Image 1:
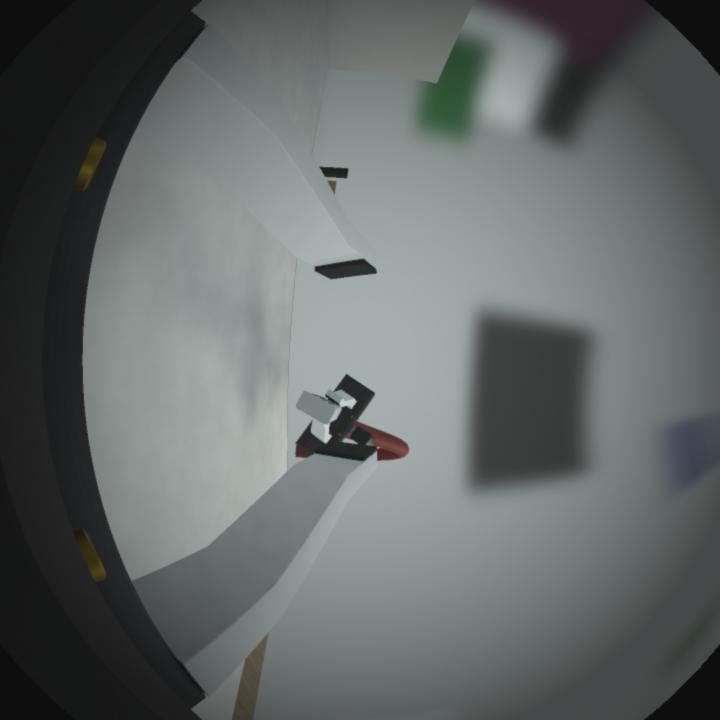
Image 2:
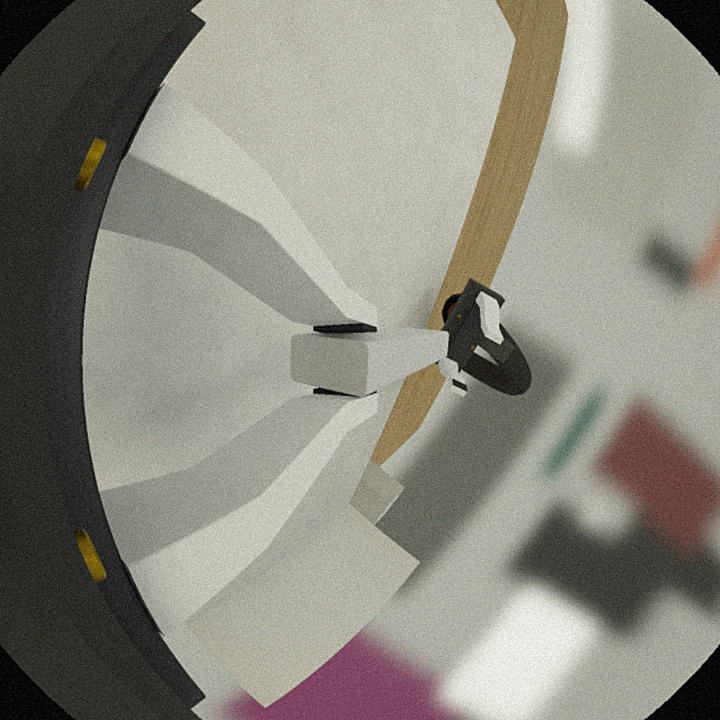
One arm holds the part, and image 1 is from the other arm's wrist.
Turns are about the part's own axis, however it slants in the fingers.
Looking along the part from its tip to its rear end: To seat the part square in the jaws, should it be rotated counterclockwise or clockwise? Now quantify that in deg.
clockwise, 8 degrees

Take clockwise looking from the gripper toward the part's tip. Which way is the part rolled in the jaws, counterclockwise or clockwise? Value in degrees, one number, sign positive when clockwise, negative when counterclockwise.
8
